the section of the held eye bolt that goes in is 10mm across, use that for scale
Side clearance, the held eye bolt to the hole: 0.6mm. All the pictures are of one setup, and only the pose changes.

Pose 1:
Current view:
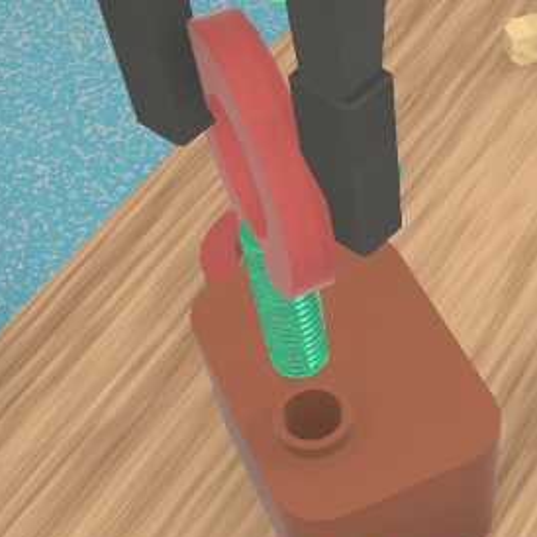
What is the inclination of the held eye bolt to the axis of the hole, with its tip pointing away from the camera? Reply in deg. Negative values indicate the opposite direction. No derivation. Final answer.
0

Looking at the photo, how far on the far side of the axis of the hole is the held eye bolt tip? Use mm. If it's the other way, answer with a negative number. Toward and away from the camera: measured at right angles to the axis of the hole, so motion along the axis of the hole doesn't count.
0

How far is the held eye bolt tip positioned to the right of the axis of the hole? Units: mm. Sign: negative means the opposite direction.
0

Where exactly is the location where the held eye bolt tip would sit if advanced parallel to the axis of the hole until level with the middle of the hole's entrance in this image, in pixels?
[312, 414]

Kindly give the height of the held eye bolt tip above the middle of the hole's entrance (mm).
17

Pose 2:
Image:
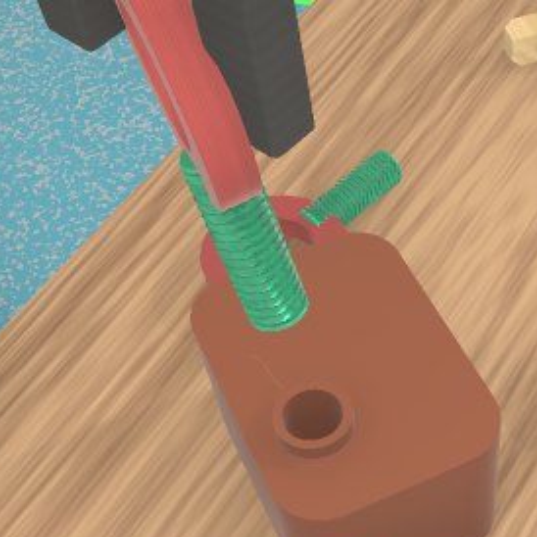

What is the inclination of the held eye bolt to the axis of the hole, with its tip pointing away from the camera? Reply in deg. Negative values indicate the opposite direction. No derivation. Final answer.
-11

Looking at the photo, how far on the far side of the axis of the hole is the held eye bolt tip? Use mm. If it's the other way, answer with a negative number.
2

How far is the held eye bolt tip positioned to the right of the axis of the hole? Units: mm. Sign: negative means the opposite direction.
-2

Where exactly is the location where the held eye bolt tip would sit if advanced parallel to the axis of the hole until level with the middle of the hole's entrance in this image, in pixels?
[301, 409]

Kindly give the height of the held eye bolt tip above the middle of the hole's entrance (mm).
27

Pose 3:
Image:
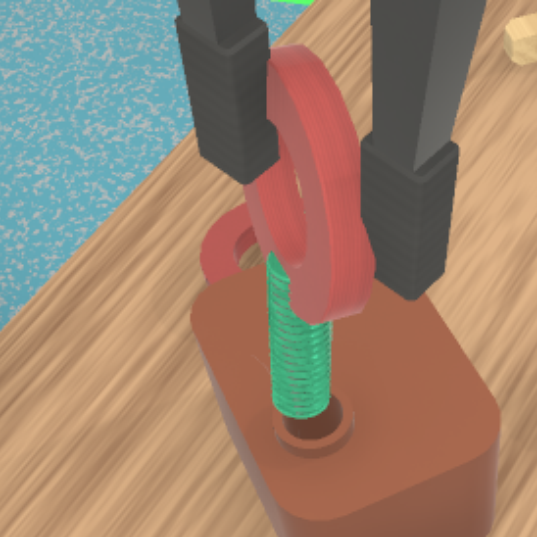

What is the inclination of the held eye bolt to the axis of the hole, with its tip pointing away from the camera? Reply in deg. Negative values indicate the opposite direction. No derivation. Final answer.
-6

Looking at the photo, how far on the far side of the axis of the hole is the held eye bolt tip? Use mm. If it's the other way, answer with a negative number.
-4

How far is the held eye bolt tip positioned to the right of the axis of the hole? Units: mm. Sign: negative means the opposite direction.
-1

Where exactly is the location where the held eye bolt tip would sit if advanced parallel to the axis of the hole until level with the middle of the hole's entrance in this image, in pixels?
[309, 435]

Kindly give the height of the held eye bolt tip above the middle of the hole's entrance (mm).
11

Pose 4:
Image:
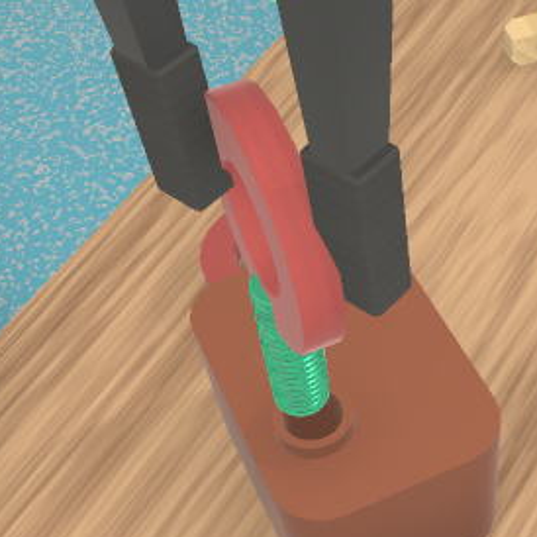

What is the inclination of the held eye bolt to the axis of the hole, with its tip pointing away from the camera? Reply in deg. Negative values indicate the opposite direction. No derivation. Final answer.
2

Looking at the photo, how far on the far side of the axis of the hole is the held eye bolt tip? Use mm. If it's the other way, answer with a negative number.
-1

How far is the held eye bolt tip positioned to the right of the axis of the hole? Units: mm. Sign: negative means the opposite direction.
-1

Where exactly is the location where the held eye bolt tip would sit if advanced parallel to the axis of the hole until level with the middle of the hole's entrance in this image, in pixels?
[308, 422]

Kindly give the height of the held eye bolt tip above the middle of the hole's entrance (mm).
9

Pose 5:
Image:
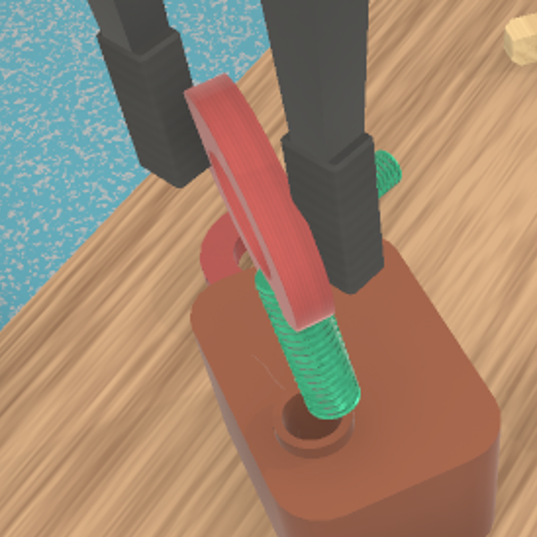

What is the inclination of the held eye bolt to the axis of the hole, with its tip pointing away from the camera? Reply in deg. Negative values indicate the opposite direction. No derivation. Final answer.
-9

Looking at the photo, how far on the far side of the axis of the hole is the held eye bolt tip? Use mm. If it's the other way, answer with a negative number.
-2

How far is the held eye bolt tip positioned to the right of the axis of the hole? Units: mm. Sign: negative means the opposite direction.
4

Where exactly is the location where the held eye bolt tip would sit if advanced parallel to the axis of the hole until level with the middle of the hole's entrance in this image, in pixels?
[337, 417]

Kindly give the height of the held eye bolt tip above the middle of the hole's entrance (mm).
6

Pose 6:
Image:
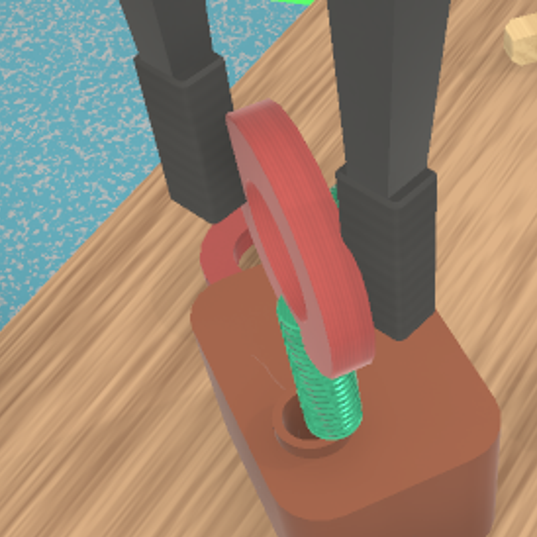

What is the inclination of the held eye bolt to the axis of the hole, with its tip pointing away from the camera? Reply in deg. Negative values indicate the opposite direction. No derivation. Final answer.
0

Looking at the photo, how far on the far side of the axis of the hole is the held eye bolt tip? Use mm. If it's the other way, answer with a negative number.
-8

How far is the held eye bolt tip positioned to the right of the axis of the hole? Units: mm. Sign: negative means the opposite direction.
4

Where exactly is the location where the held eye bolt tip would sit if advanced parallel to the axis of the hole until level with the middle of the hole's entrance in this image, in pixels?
[339, 446]

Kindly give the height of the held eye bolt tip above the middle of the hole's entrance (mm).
9

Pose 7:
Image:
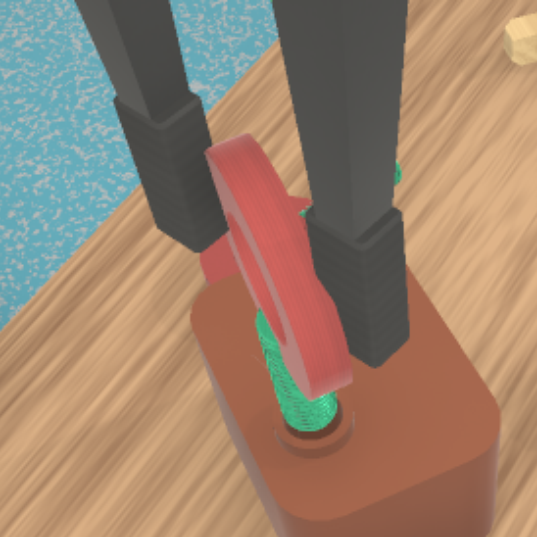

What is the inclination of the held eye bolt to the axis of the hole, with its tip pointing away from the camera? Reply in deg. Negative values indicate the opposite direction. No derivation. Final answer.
8

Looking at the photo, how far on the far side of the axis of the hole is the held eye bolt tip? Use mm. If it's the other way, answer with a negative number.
-2

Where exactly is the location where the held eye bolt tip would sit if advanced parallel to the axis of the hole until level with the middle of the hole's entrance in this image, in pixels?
[313, 422]

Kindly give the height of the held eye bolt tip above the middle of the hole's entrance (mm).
5
